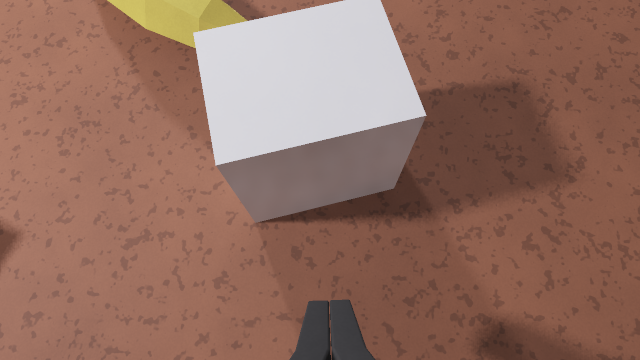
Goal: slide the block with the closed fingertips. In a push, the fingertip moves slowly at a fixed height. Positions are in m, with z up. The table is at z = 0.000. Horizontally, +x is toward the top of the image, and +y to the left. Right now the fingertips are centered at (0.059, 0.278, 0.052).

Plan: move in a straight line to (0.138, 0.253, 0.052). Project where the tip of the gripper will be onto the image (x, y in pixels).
(405, 62)

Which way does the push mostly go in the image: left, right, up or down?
up

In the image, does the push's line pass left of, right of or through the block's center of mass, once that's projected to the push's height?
Right of it

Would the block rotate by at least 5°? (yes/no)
yes

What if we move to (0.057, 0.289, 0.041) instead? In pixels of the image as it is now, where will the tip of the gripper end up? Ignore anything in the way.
(292, 329)

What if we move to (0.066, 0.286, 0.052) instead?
(298, 291)

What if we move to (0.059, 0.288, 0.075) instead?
(279, 318)

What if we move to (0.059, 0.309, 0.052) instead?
(210, 321)

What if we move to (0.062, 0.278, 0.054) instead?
(329, 305)

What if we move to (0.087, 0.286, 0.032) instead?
(303, 230)

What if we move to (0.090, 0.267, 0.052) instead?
(368, 202)
